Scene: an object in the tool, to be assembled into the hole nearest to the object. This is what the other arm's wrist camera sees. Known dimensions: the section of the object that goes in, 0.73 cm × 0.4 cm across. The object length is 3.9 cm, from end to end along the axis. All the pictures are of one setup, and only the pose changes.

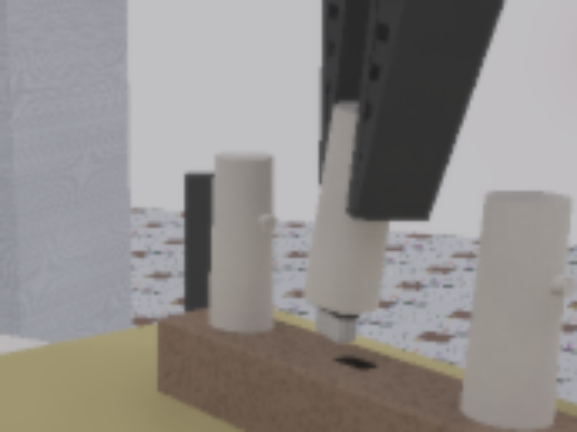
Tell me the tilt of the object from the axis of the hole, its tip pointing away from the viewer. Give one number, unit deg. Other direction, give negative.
+5

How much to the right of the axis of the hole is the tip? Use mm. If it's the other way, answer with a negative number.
-3.8
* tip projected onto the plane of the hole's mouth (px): (333, 357)
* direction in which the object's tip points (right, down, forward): [-0.04, 0.91, 0.42]
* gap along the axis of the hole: 4.1 mm

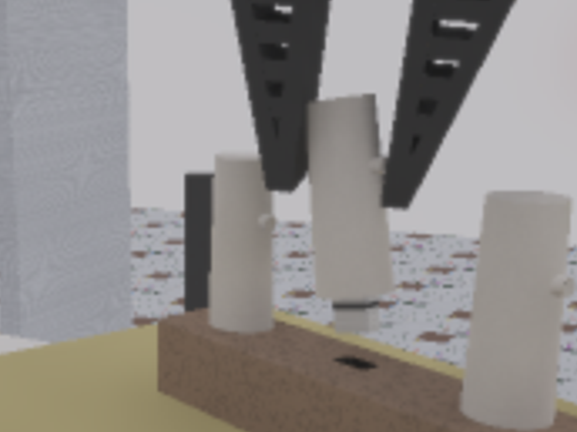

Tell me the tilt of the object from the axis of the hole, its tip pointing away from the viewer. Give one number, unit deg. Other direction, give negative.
-8

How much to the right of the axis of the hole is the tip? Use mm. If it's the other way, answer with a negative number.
0.0
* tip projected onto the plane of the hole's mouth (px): (356, 362)
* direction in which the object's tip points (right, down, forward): [0.12, 0.98, 0.15]
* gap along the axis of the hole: 5.6 mm
